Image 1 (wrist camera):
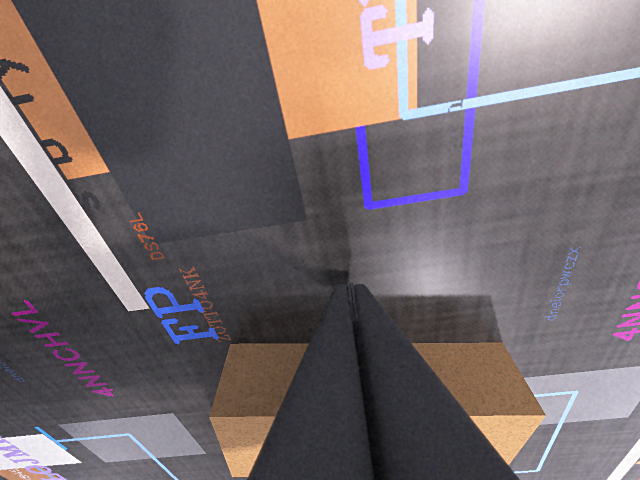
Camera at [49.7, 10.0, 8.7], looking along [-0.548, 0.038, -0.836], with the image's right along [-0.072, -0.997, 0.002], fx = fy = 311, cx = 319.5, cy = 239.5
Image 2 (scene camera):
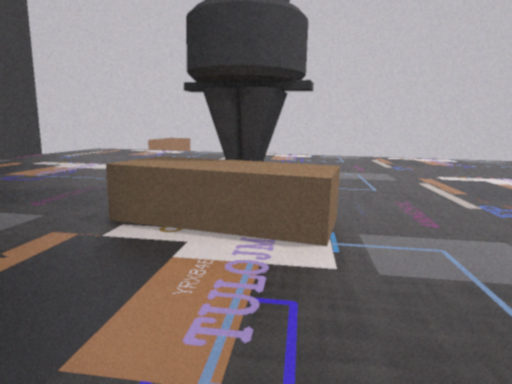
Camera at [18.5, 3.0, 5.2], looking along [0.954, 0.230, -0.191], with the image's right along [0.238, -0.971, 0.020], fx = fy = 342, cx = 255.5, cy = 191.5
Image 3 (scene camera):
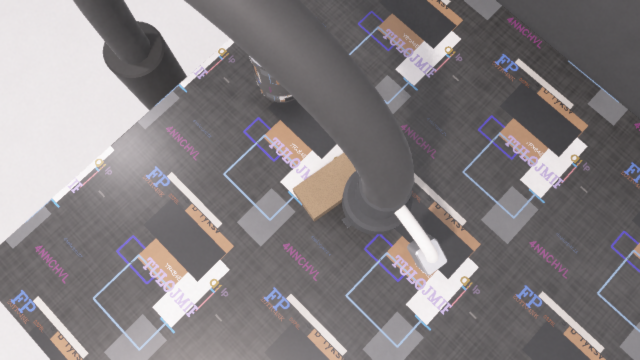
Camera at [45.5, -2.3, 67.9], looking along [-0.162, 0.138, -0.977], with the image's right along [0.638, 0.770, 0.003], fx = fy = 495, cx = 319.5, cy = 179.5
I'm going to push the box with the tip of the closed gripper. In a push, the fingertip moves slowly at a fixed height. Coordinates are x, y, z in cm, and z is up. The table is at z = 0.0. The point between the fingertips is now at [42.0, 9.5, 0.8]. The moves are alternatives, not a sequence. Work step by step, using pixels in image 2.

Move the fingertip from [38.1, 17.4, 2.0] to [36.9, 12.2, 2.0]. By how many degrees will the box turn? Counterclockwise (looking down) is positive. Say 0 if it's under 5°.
Center of mass: [226, 192]
Path: [114, 171] to [178, 178]
The line of the push goes through the center of mass.
That leaves almost no lever to turn it.
Answer: 0

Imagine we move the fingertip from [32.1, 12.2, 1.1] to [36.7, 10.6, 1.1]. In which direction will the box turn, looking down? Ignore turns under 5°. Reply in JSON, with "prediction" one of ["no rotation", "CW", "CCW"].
Center of mass: [226, 192]
Path: [132, 211] to [202, 195]
Looking along the push, its line passes 1.8 cm left of the center of mass.
Pushing on the left turns it clockwise.
Answer: {"prediction": "CW"}

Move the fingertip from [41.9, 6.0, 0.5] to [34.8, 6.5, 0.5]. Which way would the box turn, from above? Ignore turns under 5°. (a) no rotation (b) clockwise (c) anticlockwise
Center of mass: [226, 192]
Path: [293, 194] to [264, 219]
Looking along the push, its line passes 2.5 cm left of the center of mass.
Pushing on the left turns it clockwise.
Answer: b
